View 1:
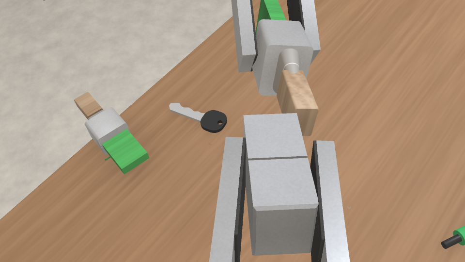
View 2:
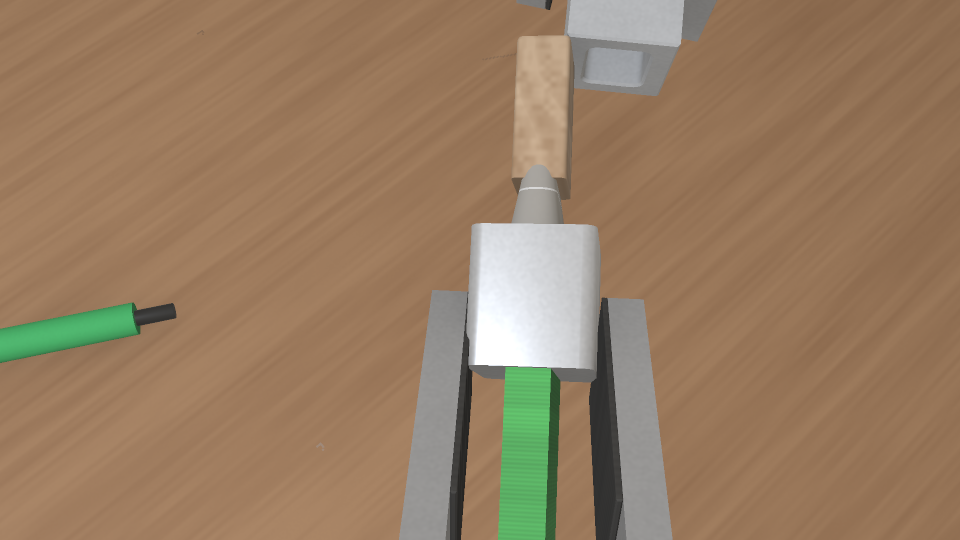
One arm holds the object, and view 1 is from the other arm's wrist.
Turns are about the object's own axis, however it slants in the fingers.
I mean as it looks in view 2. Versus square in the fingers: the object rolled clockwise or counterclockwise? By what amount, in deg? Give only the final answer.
7 deg counterclockwise

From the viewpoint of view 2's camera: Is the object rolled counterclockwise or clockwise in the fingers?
Counterclockwise

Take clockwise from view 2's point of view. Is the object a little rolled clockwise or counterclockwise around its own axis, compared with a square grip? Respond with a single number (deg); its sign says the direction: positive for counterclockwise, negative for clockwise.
7

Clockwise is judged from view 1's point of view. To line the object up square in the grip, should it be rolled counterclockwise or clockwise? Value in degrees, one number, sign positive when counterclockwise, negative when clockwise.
7
